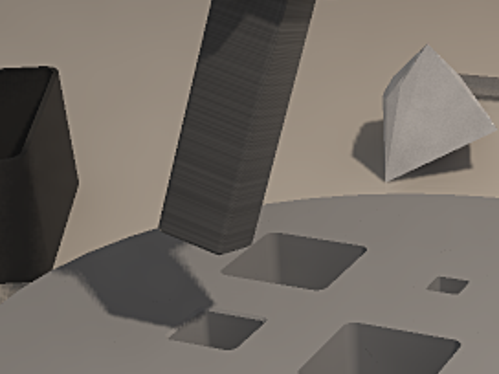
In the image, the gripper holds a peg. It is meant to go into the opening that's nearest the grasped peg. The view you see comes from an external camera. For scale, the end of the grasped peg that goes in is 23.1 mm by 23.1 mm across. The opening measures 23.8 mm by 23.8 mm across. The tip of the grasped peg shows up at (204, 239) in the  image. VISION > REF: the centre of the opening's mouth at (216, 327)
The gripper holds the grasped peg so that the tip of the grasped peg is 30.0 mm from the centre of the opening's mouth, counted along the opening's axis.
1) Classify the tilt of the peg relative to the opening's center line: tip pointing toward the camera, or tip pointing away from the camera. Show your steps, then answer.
If it were straight, the peg would be seen about 67° from end-on
It's seen about 74° from end-on
Its back end leans 74 - 67 = 7° away from the camera, so its tip points toward the camera
Answer: Toward
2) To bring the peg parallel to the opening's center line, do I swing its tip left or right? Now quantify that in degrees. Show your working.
Tip at (204, 239)
50 mm back along its center line: (244, 81)
If it were straight, that would be at (191, 79)
The difference has a component of 53.2 px right
At about 3.39 px/mm, that's 53.2 / 3.39 = 15.7 mm
Its back end leans asin(15.7 / 50) = 18° that way, so its tip points left
Answer: Right, 18 degrees
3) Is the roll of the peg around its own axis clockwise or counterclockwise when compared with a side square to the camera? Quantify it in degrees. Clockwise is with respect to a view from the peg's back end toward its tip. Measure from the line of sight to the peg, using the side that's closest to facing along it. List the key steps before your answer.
Across its tip, its midline runs from (175, 227) to (234, 250)
Square to the camera, that would run from (171, 229) to (237, 248)
So it's rolled about 24° clockwise
Answer: Clockwise, 24 degrees
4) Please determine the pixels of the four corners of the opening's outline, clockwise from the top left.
(165, 337), (201, 307), (266, 318), (231, 349)
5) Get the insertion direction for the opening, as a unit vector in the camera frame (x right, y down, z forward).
[0.01, 0.84, 0.55]
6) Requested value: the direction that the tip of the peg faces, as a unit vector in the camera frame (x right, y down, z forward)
[-0.29, 0.87, 0.39]
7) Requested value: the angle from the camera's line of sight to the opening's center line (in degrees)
64 degrees
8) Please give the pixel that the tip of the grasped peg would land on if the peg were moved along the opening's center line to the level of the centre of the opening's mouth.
(212, 326)
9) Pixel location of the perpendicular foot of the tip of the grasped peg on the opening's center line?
(208, 240)
